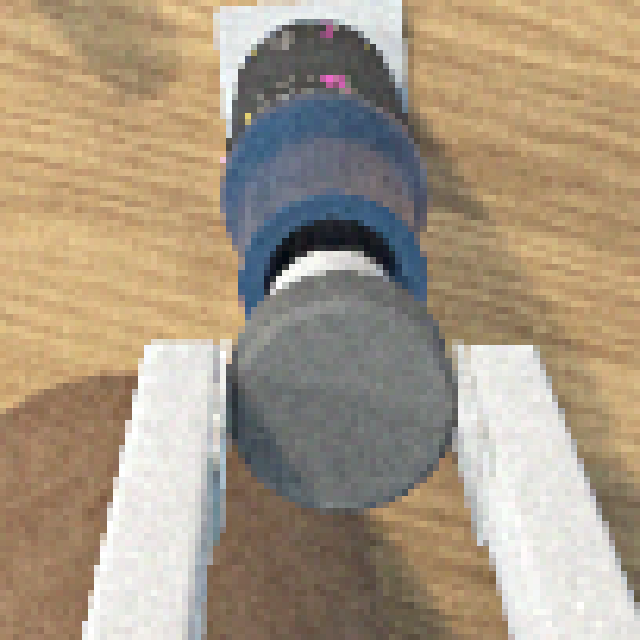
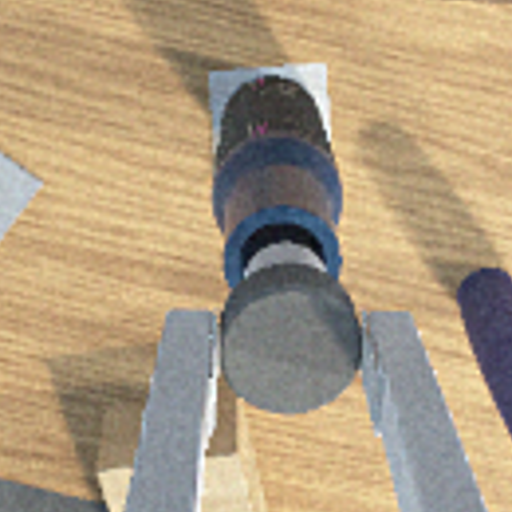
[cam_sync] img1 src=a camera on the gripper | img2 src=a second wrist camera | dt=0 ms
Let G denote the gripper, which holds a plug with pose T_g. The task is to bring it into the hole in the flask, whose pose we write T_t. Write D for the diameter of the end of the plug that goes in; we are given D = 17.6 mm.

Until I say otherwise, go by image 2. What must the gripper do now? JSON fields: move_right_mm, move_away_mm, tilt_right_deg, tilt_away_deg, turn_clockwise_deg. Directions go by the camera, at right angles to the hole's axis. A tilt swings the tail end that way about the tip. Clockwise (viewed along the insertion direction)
{"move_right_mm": -0.3, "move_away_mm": 0.1, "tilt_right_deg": 0, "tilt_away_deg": 0, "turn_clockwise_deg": 0}
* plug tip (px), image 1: (333, 312)
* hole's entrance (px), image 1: (333, 285)
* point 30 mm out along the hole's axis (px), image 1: (341, 365)
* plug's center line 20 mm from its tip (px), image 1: (339, 369)
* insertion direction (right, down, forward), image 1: [0.02, -0.21, 0.98]
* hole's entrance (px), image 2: (282, 263)
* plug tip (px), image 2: (285, 282)
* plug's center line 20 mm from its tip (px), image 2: (288, 323)
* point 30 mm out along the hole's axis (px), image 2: (286, 322)
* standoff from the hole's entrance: 1.1 cm
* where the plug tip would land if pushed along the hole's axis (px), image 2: (283, 262)
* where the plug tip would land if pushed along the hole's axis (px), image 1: (331, 286)
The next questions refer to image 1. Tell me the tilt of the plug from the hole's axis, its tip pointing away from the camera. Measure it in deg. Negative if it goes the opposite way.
0
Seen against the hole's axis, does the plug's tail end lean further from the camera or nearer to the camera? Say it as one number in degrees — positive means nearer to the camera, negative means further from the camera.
0
